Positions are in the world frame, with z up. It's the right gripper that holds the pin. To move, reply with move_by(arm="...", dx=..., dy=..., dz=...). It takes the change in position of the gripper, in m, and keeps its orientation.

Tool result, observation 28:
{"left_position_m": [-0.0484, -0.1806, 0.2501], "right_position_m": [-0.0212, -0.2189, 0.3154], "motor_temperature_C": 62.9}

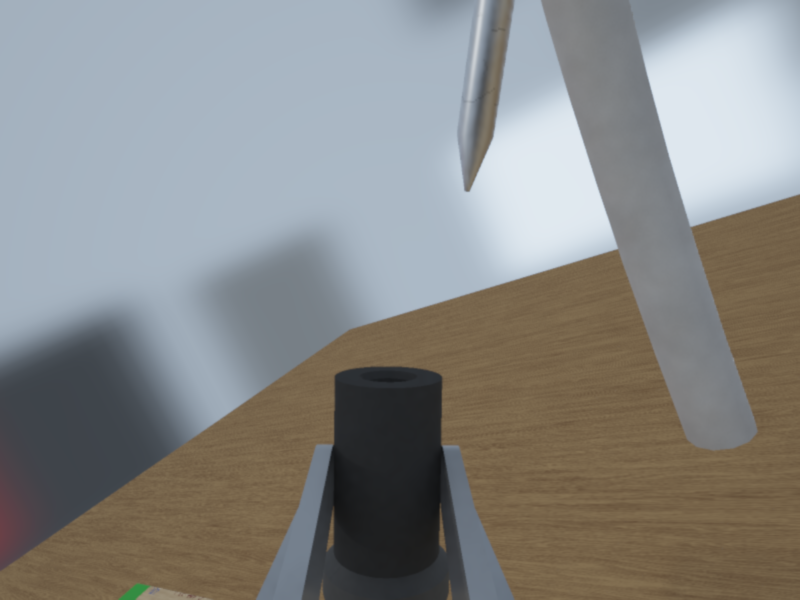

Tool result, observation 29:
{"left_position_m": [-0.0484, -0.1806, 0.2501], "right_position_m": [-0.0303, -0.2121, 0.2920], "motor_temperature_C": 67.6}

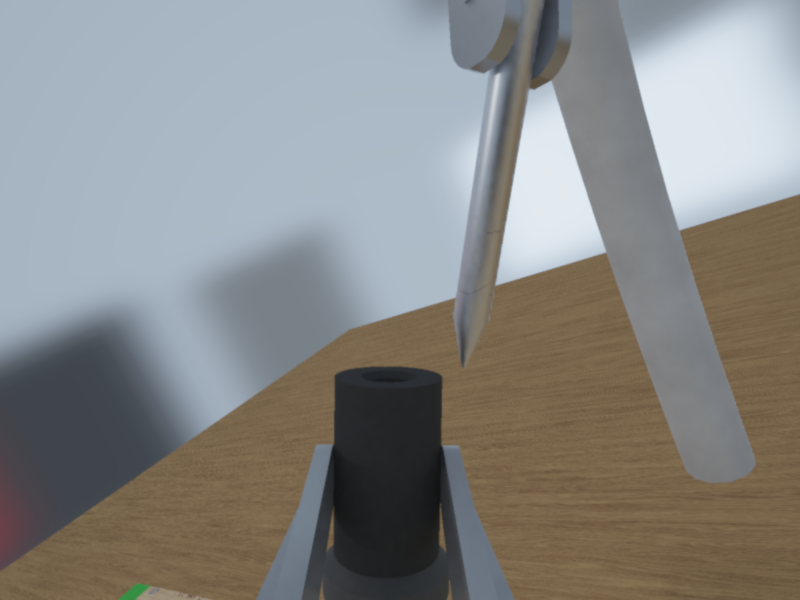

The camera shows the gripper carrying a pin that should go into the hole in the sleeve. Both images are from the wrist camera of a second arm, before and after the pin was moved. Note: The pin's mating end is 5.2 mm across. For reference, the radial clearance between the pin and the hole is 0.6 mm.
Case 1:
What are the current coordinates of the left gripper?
[-0.0484, -0.1806, 0.2501]

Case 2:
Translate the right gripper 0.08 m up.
move_by(arm="right", dx=0.0000, dy=0.0000, dz=0.0800)
